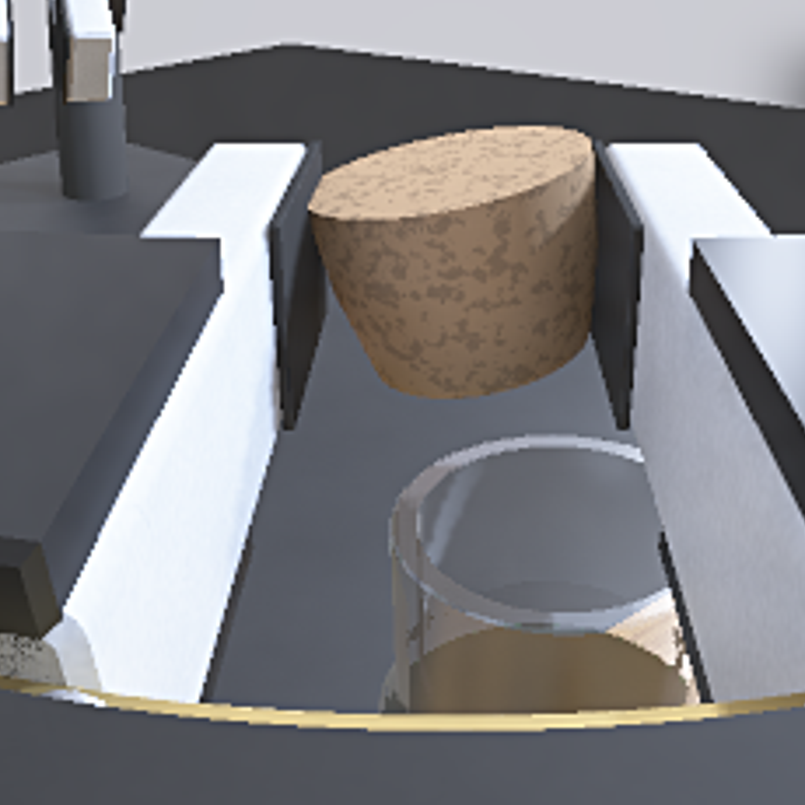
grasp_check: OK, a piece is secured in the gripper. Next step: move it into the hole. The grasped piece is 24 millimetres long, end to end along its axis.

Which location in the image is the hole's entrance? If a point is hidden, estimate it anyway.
(561, 520)

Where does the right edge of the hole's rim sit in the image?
(702, 520)

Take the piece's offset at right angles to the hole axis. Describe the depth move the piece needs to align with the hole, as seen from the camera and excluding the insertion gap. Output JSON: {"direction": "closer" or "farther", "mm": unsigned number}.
{"direction": "closer", "mm": 16.3}

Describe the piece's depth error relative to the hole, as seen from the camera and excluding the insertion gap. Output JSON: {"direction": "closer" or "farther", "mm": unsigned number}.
{"direction": "farther", "mm": 16.3}

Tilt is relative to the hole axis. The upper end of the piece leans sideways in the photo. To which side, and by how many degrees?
Left, 11°

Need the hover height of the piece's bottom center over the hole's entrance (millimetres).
15.6 mm

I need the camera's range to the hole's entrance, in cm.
12.2 cm

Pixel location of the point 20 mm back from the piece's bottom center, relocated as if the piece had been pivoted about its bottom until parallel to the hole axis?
(484, 197)

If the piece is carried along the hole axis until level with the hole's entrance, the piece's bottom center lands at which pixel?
(480, 447)

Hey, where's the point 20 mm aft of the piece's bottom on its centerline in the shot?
(452, 199)

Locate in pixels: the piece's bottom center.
(482, 345)

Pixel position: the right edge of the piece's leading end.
(589, 328)
